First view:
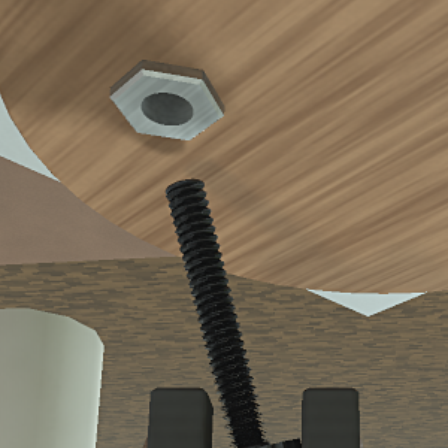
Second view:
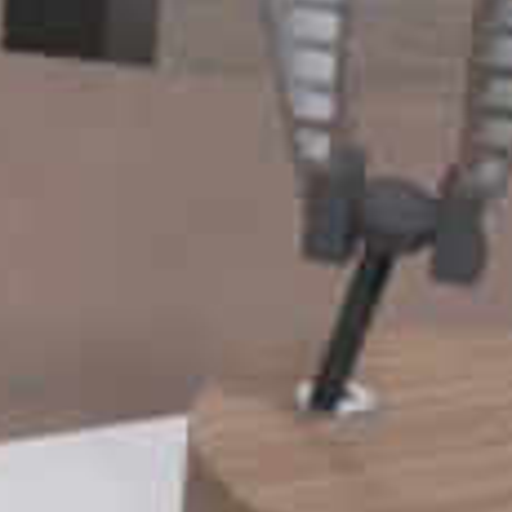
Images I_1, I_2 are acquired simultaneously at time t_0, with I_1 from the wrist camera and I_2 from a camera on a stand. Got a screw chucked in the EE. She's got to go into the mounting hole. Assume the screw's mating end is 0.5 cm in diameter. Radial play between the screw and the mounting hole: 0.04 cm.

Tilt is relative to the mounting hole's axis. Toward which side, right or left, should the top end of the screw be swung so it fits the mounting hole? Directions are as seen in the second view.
left
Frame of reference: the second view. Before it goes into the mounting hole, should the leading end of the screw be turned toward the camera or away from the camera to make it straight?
toward
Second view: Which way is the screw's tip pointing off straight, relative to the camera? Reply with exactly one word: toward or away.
away
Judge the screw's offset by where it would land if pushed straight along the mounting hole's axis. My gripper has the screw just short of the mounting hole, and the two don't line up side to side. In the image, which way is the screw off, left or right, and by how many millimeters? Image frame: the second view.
Left, 1.7 mm
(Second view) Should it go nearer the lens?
No
